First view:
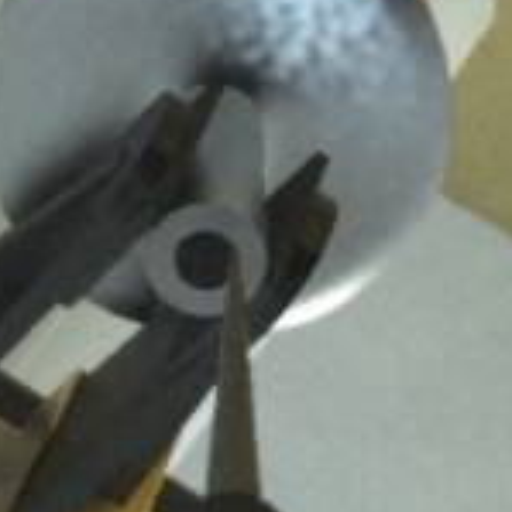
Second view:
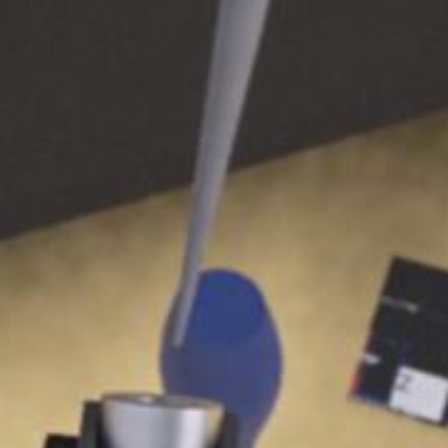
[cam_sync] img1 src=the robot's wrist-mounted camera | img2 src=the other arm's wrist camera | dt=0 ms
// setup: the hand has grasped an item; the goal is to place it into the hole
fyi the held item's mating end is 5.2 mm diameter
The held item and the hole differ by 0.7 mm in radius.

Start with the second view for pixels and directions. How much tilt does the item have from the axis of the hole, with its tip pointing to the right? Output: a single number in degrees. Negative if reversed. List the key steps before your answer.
Tip at [175, 344]
30 mm back along its center line: [232, 62]
If it were straight, that would be at [198, 59]
The difference has a component of 33.0 px to the right
At about 9.66 px/mm, that's 33.0 / 9.66 = 3.4 mm
Its back end leans asin(3.4 / 30) = 7° that way, so its tip points to the left
Answer: -7
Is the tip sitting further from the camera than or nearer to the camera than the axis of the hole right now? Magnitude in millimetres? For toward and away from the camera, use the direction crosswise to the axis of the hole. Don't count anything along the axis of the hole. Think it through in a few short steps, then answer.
The second view: tip at [175, 344], hole at [161, 400]
The first view: tip at [235, 255], hole at [205, 260]
Let g be the gap along the axis, d the offset away from the second view's camera, and s the offset to the right in the second view
s ≈ 1.0 mm
In the second view it looks 5.9 mm out along the axis: 0.99 g + 0.11 d = 5.9
In the first view it looks -0.7 mm out along the axis: 0.37 g - 0.79 d + 0.49 s = -0.7
Solving: g = 5.5 mm, d = 4.1 mm
Answer: 4.1 mm further
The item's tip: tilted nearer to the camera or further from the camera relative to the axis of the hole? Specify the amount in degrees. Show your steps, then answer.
If it were straight, the item would be seen about 86° from end-on
It's seen about 77° from end-on
Its back end leans 86 - 77 = 9° nearer to the camera, so its tip points further from the camera
Answer: 9 degrees further
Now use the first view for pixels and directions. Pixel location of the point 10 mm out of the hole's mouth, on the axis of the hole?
[203, 297]
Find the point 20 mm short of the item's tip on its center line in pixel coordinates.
[234, 372]
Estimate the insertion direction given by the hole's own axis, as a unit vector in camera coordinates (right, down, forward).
[0.05, -0.34, 0.94]
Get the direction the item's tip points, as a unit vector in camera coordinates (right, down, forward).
[0.05, -0.52, 0.85]
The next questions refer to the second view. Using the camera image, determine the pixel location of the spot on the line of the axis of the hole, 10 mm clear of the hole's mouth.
[169, 301]
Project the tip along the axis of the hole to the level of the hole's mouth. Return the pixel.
[171, 397]
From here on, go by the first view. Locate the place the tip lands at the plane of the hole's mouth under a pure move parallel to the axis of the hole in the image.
[236, 236]
